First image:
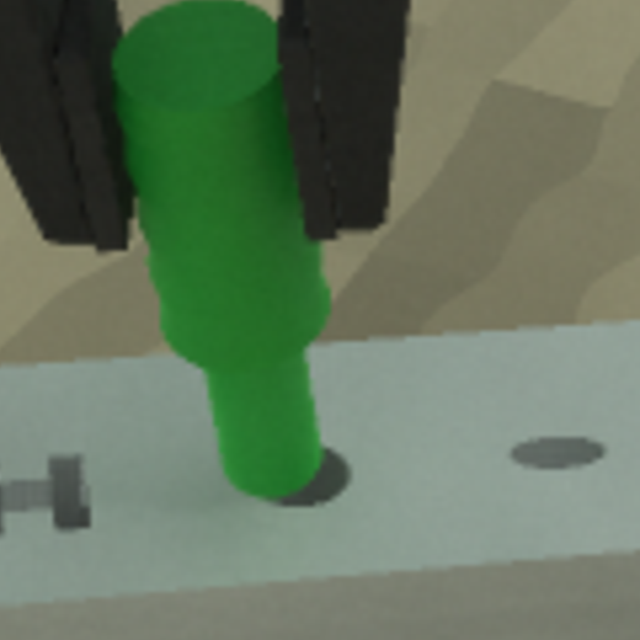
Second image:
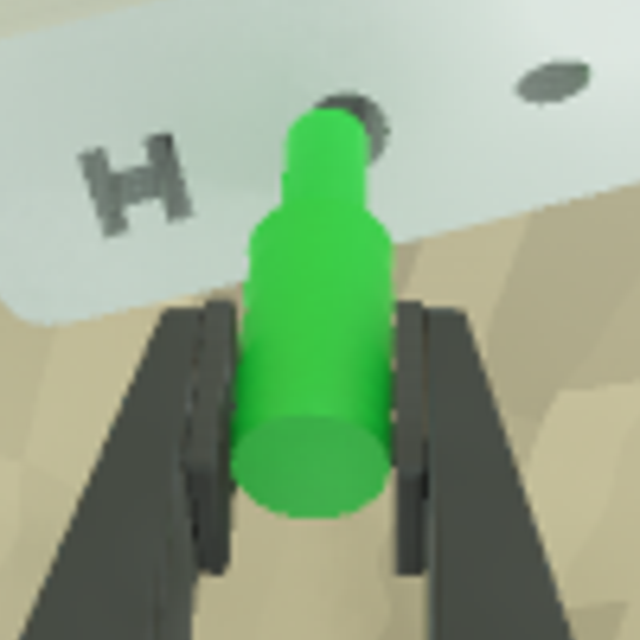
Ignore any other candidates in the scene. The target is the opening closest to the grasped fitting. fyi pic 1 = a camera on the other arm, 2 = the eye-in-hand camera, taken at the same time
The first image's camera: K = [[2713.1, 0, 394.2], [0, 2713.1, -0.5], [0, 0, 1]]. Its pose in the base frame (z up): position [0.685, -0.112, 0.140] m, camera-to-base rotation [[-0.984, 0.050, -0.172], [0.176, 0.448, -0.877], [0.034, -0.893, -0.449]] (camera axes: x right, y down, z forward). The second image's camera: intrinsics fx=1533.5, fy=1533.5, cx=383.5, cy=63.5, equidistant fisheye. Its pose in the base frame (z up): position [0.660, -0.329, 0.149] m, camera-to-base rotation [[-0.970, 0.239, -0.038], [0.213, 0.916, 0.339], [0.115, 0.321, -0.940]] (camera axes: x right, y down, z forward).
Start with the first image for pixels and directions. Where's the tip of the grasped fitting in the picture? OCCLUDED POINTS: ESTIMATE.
(272, 460)
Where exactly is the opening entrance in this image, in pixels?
(296, 473)
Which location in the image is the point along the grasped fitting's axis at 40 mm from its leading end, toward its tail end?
(200, 61)
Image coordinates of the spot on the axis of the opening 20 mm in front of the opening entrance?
(301, 246)
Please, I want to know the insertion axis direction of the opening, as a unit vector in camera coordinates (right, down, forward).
[-0.03, 0.89, 0.45]
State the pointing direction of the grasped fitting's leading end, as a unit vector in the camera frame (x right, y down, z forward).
[0.09, 0.76, 0.64]
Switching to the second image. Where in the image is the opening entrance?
(345, 134)
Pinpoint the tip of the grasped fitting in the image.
(327, 139)
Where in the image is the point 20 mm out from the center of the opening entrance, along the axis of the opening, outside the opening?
(368, 224)
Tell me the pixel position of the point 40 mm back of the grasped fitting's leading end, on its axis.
(311, 461)
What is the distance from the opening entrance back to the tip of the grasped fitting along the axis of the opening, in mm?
1 mm
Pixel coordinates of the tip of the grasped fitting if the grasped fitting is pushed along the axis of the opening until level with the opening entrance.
(326, 135)
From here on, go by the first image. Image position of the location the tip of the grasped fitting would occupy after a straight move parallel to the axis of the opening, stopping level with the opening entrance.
(272, 472)
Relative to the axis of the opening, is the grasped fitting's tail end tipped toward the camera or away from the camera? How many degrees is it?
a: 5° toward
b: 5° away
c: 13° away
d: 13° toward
d
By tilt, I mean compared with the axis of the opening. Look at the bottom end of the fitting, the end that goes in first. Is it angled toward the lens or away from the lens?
away
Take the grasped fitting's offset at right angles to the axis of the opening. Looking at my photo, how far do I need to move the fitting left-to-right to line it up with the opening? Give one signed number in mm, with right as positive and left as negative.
+2 mm
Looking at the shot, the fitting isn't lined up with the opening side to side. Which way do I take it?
Right
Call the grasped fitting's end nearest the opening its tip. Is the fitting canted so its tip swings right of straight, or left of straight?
Right
